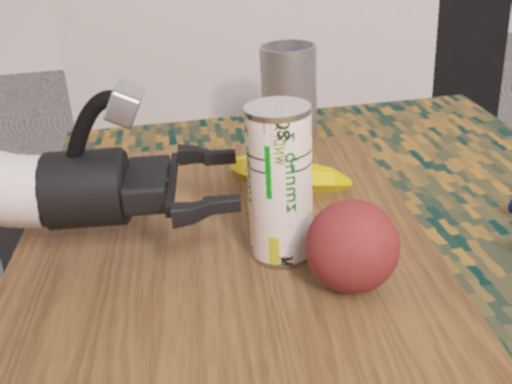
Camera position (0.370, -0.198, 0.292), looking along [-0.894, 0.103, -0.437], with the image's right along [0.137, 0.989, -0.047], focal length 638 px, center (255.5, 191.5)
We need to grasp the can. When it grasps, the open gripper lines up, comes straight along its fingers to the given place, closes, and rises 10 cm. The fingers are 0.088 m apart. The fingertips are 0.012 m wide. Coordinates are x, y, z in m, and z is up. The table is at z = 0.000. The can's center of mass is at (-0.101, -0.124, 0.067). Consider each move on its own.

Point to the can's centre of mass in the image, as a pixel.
(279, 184)

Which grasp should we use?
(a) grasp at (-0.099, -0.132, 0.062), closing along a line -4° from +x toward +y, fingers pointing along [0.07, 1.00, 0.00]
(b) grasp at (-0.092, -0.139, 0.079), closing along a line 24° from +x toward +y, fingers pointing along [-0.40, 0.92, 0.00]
(a)

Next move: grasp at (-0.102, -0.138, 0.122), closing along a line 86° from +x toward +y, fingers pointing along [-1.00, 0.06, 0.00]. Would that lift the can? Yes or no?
Yes

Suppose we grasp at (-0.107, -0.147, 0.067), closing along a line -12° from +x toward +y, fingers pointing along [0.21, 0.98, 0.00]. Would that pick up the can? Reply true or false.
false

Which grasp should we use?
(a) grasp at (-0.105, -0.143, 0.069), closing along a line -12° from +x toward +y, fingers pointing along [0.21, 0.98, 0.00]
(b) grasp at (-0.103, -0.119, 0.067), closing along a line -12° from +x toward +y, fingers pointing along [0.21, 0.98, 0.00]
(b)

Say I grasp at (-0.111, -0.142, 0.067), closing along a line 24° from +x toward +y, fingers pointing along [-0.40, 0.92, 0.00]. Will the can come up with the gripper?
No

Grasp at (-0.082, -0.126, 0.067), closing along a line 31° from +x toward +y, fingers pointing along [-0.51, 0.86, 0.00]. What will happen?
A finger hits the ball on the way in.

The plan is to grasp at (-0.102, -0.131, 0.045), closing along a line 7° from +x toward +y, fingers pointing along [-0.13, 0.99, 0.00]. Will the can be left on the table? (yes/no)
no

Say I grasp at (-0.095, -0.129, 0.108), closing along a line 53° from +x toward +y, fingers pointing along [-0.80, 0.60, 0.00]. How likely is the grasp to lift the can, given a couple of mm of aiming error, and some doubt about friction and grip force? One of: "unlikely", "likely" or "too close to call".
too close to call

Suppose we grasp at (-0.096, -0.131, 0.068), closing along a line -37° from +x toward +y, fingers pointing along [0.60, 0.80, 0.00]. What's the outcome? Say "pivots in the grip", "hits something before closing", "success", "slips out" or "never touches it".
success

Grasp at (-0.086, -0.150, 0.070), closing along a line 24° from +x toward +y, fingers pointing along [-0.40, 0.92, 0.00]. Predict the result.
The fingers miss it, and close on air.
